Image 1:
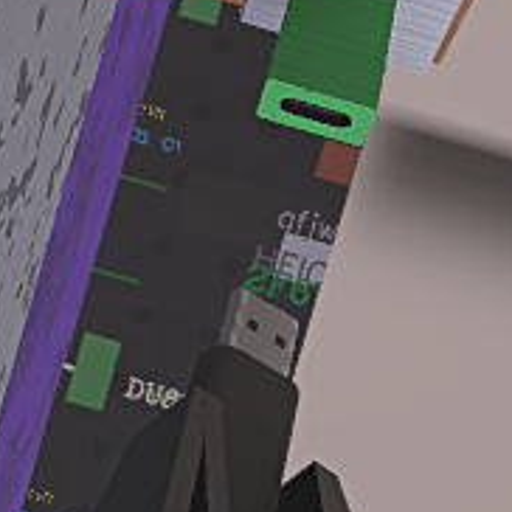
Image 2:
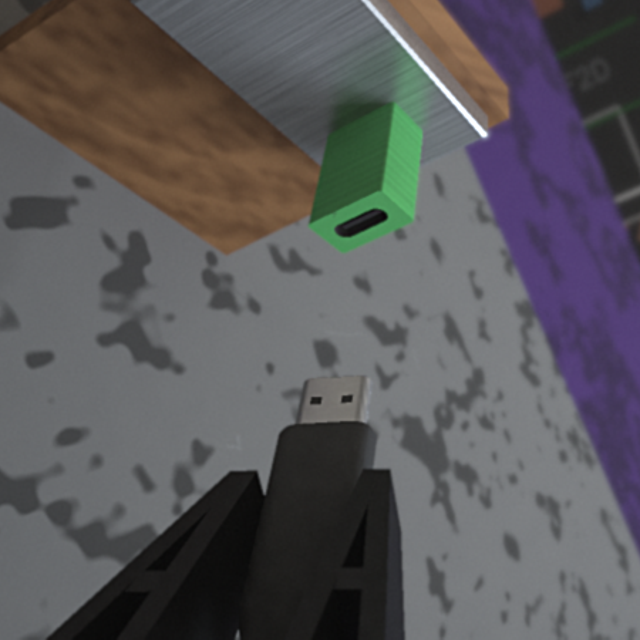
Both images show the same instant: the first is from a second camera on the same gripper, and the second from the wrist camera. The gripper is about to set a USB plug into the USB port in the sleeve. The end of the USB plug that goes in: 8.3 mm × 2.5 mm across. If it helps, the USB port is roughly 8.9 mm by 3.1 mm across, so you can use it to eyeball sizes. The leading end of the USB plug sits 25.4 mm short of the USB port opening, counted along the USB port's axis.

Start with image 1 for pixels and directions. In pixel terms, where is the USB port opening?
(315, 113)
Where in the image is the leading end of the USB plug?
(265, 307)
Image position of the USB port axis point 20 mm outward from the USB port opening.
(282, 258)
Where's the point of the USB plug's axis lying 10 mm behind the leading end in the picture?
(243, 399)
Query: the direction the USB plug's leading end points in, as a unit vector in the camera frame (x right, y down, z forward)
[0.21, -0.70, 0.68]
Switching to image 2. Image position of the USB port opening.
(361, 223)
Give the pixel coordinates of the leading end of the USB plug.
(338, 381)
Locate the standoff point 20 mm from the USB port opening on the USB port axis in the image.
(342, 340)
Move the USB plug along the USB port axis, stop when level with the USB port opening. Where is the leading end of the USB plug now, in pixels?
(362, 227)
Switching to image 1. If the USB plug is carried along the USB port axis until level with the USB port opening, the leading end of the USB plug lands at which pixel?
(310, 116)
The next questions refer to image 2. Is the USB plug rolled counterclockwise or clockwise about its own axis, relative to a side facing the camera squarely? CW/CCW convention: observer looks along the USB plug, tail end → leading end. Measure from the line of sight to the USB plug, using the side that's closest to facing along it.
counterclockwise
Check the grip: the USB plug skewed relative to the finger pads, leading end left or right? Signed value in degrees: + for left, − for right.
2.9
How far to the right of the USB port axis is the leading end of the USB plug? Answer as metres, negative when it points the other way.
0.0003
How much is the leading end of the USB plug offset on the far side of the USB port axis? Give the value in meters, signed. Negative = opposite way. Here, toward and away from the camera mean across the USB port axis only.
0.0009
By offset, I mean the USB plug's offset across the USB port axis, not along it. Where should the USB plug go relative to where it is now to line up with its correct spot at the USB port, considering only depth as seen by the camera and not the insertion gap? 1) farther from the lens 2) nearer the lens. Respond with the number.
2
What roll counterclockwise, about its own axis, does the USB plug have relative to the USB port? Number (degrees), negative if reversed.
-27.8
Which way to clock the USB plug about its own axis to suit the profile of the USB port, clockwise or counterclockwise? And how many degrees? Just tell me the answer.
27.8 deg counterclockwise
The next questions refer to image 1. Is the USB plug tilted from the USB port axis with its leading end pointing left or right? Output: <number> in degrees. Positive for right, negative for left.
0.5
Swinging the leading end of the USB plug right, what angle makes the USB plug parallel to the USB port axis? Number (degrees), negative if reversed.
-0.5
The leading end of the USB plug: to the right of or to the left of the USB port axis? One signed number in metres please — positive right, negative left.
-0.0005
